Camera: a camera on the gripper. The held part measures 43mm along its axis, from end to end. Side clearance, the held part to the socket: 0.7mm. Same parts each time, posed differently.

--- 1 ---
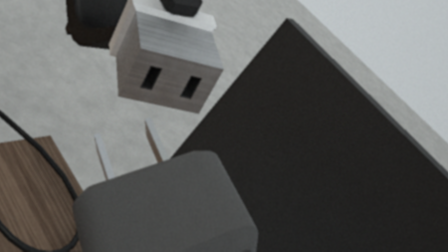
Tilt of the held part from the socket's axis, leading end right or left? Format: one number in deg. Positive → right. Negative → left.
-13

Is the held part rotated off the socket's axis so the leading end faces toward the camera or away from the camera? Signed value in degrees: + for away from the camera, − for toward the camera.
-4

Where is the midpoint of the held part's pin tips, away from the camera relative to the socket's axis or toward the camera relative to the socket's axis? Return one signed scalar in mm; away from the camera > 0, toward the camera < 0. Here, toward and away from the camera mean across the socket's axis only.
-6.4

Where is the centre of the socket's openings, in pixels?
x=171, y=82

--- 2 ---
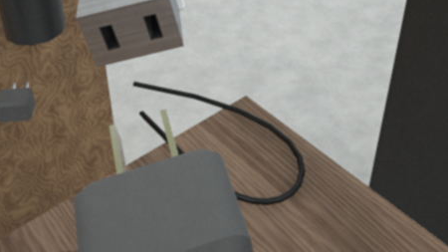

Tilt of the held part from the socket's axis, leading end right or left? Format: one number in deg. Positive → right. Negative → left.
-9

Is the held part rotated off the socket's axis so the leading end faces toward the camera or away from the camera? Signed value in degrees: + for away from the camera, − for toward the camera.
-4

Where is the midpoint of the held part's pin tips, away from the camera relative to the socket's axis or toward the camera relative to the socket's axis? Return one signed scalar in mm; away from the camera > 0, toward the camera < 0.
8.0

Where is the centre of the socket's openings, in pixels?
x=131, y=32

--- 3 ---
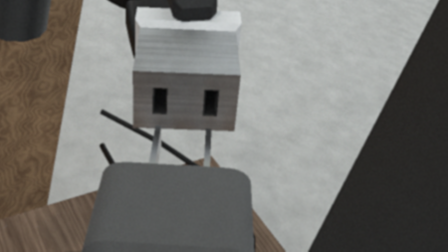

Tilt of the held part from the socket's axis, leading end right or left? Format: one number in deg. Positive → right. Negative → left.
3

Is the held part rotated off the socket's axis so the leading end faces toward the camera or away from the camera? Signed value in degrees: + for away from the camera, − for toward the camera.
0

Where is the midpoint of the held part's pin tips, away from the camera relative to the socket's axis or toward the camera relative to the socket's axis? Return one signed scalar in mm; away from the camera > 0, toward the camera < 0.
9.4

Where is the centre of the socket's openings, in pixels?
x=185, y=102

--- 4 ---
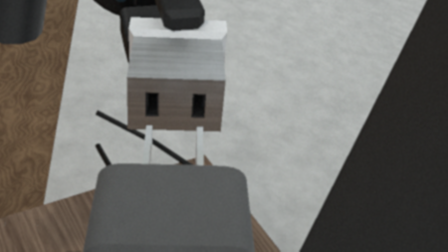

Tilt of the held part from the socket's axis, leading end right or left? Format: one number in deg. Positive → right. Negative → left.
0

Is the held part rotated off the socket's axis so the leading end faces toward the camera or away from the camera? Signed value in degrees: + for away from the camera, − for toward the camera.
0

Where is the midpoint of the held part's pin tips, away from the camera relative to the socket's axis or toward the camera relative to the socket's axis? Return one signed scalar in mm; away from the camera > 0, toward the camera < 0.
0.2

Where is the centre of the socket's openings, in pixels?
x=175, y=105

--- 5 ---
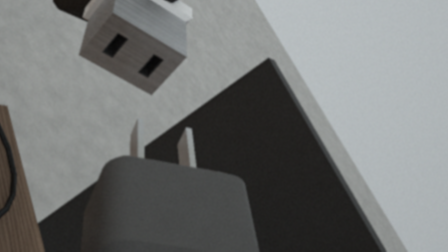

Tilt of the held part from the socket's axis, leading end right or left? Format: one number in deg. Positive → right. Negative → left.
-4

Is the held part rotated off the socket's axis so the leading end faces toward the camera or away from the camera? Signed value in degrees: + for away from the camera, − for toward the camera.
-1

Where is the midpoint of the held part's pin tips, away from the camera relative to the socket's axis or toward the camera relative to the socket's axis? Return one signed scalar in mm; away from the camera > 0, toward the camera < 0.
1.7

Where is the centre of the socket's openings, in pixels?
x=133, y=56

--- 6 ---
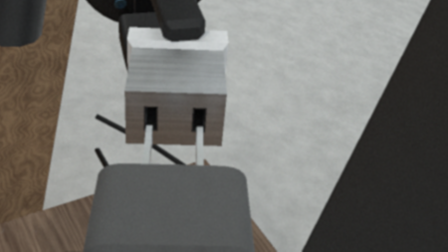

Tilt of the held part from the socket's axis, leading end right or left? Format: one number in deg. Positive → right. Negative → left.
0

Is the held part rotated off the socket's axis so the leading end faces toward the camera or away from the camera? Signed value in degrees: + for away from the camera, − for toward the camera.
0

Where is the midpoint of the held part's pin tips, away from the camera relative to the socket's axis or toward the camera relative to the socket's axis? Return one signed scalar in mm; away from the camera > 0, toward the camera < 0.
0.0

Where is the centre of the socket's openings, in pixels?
x=174, y=119

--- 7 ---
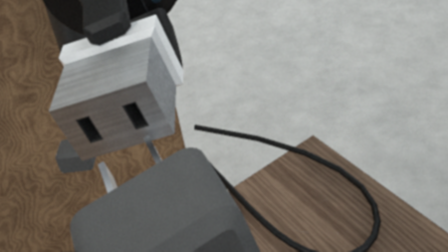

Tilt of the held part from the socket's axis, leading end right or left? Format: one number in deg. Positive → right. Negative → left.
-19

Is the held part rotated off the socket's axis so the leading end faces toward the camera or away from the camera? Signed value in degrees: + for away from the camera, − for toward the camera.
12

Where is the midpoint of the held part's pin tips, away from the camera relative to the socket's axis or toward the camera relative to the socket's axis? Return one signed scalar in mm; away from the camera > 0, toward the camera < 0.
8.0

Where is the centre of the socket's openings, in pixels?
x=112, y=122
